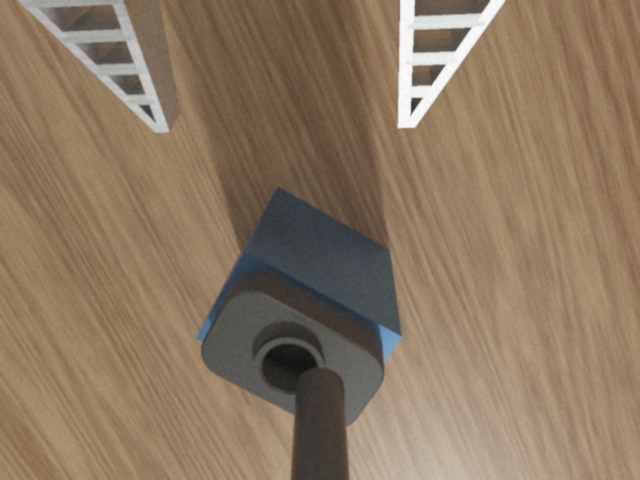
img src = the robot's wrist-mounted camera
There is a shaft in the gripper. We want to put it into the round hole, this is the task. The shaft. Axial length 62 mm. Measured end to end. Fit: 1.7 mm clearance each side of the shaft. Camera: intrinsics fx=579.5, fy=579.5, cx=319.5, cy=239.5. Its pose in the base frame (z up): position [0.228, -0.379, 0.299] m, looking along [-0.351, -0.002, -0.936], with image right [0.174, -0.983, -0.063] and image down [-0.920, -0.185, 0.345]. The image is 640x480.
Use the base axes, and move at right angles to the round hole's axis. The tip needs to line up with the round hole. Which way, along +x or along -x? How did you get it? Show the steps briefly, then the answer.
Move right ≈ -10.3 mm, along [0.03, -1.00, 0.00]
Move farther from the camera ≈ 2.7 mm, along [-1.00, -0.03, 0.00]
x: -10.3 × 0.03 + 2.7 × -1.0 = -3.0 mm
Final answer: -x
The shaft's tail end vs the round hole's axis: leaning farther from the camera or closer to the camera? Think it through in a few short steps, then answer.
Tip at [320, 387]
30 mm back along its center line: [320, 462]
If it were straight, that would be at [312, 457]
The difference has a component of 4.7 px farther from the camera
At about 3.19 px/mm, that's 4.7 / 3.19 = 1.5 mm
Its tail end leans asin(1.5 / 30) = 3° that way, so its tip points closer to the camera
Final answer: farther
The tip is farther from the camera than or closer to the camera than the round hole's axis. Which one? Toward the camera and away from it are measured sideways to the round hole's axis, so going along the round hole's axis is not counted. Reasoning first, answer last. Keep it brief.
Tip at [320, 387], round hole at [289, 369]
Gap along the axis ≈ 11.1 mm
Pushed straight in, it lands at [322, 367]
Its miss has a component of 7.3 px closer to the camera
Scale that way ≈ 2.69 px/mm
Offset = 7.3 / 2.69 = 2.7 mm
Final answer: closer
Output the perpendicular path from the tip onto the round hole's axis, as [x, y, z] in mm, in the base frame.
[-3.1, 10.2, 0.0]
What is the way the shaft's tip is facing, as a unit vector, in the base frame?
[0.05, 0.07, -1.00]
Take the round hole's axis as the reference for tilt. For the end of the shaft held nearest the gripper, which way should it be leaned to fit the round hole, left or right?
left
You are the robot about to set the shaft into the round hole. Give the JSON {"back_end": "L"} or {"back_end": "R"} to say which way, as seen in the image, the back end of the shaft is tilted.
{"back_end": "R"}
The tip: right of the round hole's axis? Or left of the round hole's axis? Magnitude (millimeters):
10.3 mm right
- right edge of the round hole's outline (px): [316, 373]
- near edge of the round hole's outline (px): [292, 345]
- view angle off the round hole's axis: 33°
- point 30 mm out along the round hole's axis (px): [276, 430]
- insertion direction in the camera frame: [0.06, -0.35, 0.94]
